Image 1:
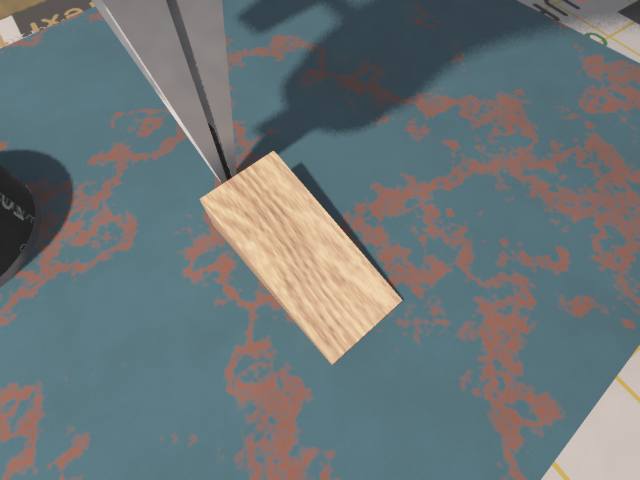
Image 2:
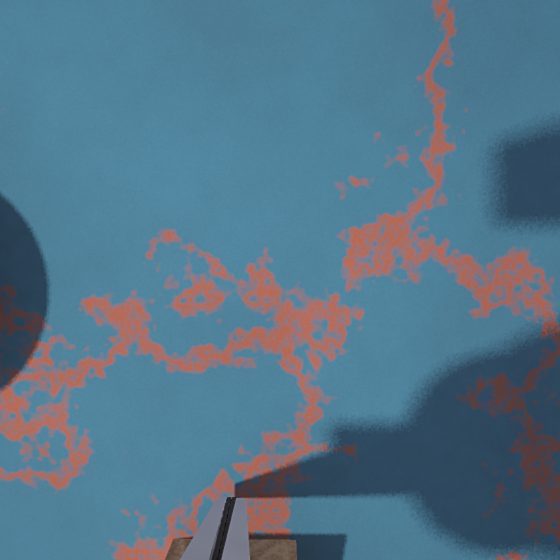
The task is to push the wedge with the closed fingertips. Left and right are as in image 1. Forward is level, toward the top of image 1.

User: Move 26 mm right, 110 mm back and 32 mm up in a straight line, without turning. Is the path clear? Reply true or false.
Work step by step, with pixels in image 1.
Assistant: Path of the gripper's tip: (227, 177) to (245, 386)
Height above the table: 6 mm to 38 mm
After 16 mm, a finger hits the wedge at (214, 190).
Answer: false
